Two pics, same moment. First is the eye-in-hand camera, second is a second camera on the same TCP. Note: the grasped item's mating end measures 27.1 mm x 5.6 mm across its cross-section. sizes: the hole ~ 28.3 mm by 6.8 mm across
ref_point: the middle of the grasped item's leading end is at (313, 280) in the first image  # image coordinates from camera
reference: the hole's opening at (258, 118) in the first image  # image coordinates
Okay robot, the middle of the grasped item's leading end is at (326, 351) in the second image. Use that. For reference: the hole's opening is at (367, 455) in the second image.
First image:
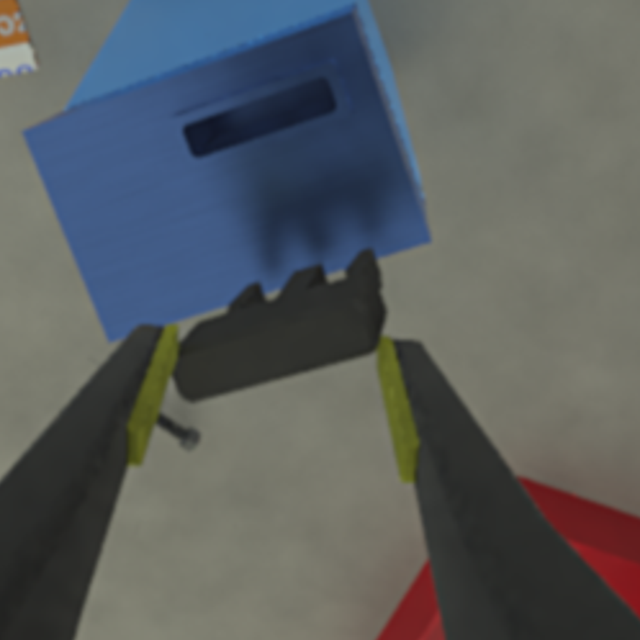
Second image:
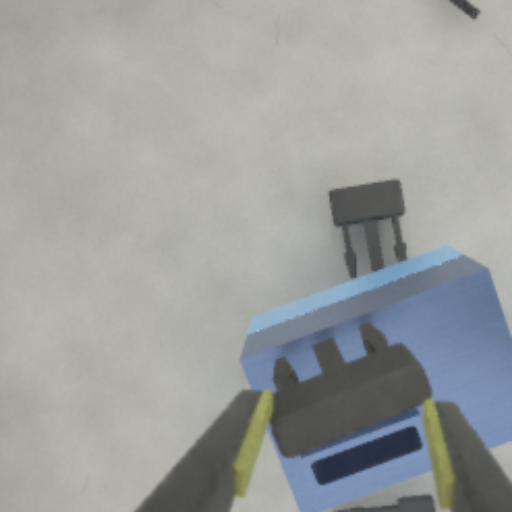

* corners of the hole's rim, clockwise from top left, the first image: (180, 126), (326, 74), (339, 110), (193, 160)
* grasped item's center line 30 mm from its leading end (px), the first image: (280, 335)
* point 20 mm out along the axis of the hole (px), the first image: (243, 139)
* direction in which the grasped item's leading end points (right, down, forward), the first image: [0.21, -0.15, 0.96]
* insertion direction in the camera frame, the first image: [0.11, -0.21, 0.97]
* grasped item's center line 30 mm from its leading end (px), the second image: (346, 396)
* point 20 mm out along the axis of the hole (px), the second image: (374, 490)
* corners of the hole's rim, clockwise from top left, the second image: (309, 463), (415, 424), (424, 448), (318, 487)
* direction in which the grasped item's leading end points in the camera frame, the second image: [-0.15, -0.19, 0.97]
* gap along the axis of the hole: 5.3 mm
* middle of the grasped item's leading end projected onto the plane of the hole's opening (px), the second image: (325, 345)
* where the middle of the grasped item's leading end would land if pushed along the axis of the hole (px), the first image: (315, 271)
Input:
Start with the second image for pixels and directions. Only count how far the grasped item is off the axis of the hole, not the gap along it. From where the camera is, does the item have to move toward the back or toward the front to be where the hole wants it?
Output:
back
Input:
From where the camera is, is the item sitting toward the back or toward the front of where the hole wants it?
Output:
front
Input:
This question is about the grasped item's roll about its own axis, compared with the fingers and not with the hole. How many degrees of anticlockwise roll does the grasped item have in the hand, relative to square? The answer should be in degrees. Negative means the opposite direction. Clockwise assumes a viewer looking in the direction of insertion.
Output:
23
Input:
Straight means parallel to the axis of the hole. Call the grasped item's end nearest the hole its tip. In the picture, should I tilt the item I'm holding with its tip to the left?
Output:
No
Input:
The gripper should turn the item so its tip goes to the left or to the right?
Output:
So the tip goes to the right.
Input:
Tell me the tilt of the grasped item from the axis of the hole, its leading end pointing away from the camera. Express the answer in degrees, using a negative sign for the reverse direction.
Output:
-4
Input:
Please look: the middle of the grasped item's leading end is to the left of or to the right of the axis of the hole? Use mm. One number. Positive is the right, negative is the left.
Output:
-5.2
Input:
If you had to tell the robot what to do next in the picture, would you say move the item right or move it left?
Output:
I'd say move it right.
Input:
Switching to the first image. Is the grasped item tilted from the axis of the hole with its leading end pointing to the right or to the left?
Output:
right
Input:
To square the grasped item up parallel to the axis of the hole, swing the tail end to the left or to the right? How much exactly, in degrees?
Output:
right, 7°
